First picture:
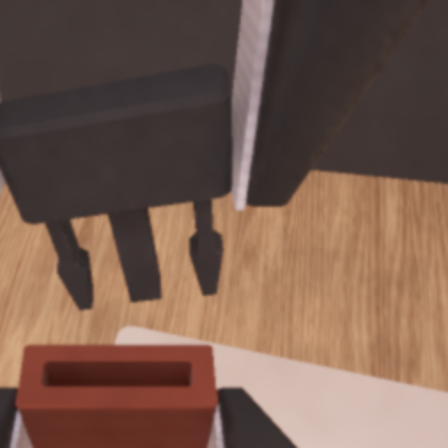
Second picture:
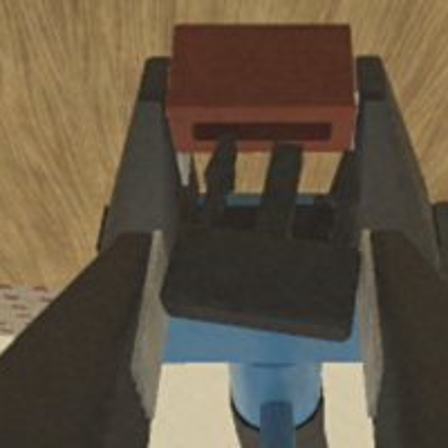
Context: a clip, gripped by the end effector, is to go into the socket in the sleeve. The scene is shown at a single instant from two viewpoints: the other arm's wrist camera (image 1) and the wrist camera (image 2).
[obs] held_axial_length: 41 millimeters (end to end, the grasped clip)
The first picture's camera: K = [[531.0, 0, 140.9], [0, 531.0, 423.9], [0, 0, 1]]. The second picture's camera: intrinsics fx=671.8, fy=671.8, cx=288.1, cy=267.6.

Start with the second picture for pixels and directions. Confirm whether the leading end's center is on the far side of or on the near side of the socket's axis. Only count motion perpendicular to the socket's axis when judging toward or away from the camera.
near side

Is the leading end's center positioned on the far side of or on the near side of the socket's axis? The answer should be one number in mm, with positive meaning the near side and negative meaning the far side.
11.4

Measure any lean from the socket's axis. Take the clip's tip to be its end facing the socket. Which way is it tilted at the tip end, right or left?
right

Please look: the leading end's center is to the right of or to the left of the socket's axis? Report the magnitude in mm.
right, 6.1 mm

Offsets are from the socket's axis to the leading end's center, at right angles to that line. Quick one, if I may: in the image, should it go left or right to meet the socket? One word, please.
left

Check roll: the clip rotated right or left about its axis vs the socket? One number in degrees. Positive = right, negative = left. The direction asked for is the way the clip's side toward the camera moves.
0

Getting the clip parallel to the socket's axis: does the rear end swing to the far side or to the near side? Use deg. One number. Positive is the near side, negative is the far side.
0

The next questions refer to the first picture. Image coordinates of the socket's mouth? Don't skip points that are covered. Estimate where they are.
(117, 373)

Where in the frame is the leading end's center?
(146, 291)

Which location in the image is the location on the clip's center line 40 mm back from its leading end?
(104, 100)

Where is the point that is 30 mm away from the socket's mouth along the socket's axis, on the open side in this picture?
(110, 274)

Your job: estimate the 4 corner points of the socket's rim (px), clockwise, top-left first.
(44, 361), (191, 361), (193, 387), (41, 387)

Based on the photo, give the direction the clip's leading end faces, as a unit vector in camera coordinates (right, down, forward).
[0.17, 0.49, 0.85]

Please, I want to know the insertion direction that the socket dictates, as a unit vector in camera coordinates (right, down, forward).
[0.00, 0.50, 0.86]

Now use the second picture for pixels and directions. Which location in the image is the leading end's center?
(288, 150)

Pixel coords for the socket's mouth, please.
(262, 131)

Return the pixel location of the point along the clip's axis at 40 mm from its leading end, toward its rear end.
(254, 319)

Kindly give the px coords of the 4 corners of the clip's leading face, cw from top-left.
(220, 132), (358, 150), (355, 168), (223, 150)

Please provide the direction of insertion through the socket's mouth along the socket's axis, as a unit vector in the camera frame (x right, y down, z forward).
[0.00, -0.89, 0.46]

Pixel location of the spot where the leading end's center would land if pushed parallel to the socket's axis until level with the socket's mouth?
(288, 99)

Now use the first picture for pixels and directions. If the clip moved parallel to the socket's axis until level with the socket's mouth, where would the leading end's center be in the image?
(146, 335)
